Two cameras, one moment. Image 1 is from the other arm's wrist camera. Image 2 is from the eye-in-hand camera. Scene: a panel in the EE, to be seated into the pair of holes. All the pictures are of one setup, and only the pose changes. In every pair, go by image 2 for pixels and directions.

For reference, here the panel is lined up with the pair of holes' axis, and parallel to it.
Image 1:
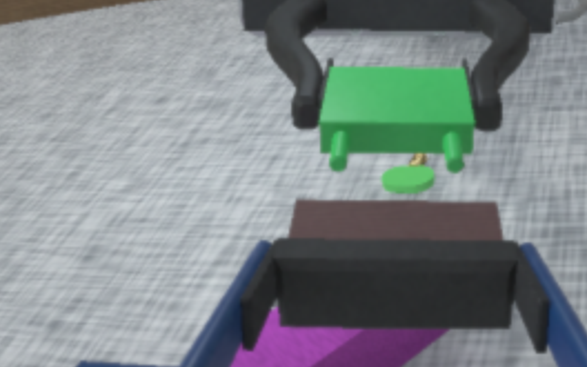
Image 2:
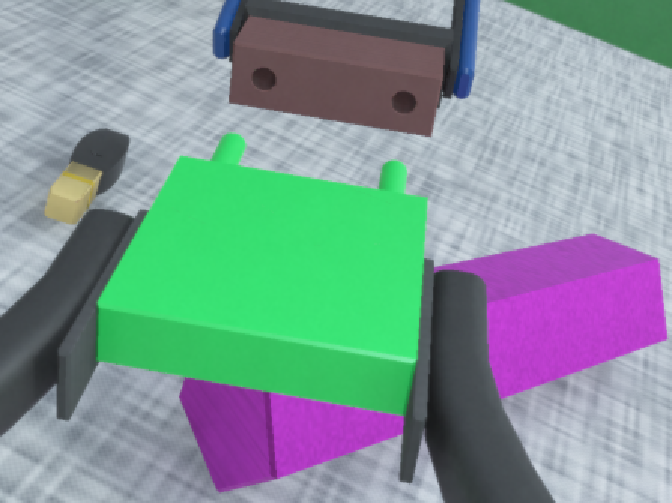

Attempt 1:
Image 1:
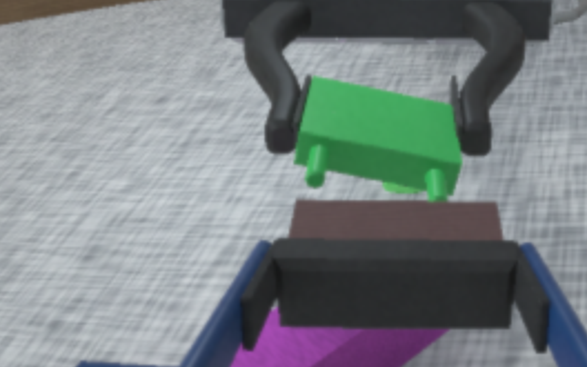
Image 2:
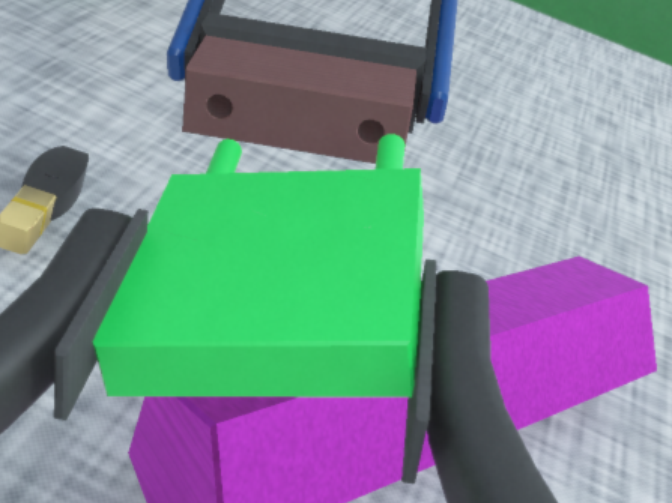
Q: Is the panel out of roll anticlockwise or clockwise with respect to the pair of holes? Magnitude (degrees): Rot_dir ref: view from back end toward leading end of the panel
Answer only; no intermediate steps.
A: anticlockwise, 12°
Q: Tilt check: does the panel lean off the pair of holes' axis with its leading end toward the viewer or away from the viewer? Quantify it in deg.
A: toward, 2°
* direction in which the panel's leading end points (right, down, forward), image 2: [0.09, -0.46, 0.89]
